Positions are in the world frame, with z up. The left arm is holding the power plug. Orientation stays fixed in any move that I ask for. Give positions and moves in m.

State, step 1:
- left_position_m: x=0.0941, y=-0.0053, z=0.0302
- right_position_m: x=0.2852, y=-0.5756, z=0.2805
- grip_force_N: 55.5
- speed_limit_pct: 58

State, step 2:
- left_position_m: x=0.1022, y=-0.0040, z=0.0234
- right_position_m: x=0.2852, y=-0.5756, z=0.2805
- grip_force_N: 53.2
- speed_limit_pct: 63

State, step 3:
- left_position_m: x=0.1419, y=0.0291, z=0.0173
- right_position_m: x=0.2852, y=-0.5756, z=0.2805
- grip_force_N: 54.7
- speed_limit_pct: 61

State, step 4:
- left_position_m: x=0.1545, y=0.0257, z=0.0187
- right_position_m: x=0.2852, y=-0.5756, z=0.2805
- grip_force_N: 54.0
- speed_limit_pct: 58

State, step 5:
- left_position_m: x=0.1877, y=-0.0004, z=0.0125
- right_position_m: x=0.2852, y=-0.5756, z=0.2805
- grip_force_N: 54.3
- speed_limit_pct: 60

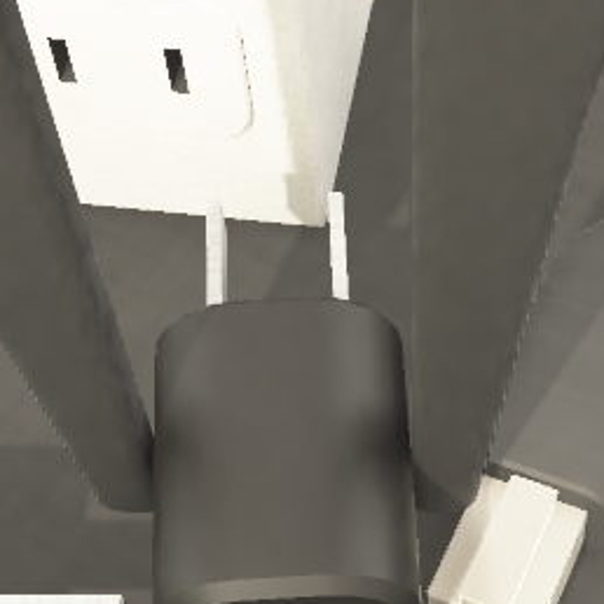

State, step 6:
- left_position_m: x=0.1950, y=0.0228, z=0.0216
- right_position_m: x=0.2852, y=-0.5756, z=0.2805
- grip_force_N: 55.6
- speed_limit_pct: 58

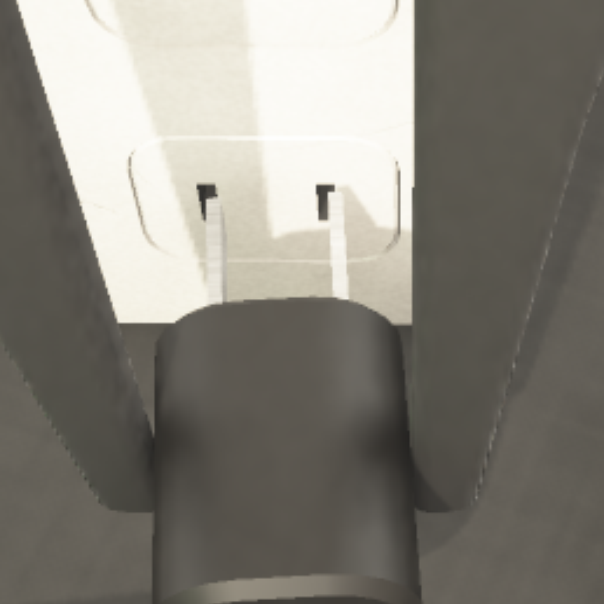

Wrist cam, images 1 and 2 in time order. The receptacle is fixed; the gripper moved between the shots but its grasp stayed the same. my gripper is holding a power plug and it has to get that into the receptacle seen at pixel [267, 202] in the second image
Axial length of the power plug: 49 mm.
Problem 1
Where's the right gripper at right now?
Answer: x=0.2852, y=-0.5756, z=0.2805

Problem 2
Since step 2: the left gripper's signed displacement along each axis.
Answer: x=0.0928, y=0.0268, z=-0.0018

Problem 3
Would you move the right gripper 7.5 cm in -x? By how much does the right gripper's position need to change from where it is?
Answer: x=-0.0750, y=0.0000, z=0.0000
